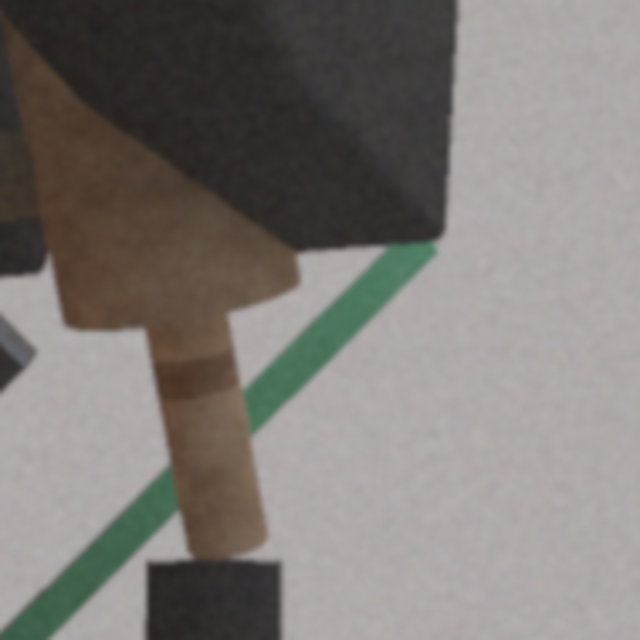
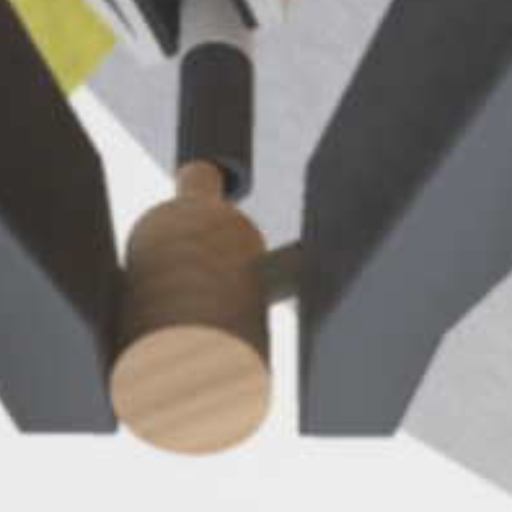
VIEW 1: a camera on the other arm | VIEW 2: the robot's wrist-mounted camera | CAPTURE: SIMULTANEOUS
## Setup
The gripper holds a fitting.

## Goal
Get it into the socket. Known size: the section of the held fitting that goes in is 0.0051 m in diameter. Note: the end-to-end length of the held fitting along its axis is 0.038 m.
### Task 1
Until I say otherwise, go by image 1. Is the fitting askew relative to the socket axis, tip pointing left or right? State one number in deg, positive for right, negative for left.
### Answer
10
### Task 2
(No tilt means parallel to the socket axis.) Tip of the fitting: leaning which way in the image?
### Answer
Right
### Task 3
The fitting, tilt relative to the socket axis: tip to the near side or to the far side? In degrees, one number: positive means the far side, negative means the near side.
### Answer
17
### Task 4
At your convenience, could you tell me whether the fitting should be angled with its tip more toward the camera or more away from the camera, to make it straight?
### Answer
Toward
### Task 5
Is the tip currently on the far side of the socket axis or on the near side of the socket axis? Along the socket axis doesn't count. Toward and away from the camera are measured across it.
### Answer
Near side
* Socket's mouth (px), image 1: [213, 560]
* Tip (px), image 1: [228, 546]
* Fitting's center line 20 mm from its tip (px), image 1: [168, 227]
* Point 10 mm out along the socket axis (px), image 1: [214, 400]
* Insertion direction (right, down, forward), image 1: [0.00, 1.00, -0.06]
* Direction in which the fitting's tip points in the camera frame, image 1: [0.17, 0.96, 0.24]
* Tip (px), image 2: [198, 181]
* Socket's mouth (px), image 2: [213, 181]
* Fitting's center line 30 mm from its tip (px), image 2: [193, 342]
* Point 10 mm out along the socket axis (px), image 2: [211, 254]
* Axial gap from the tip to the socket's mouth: 1 mm
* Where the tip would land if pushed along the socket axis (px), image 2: [199, 175]
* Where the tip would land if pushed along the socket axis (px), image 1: [228, 561]
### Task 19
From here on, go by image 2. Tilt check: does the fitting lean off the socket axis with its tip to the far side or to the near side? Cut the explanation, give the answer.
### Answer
Far side
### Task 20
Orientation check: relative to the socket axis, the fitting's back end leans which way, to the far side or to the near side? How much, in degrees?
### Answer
Near side, 20°
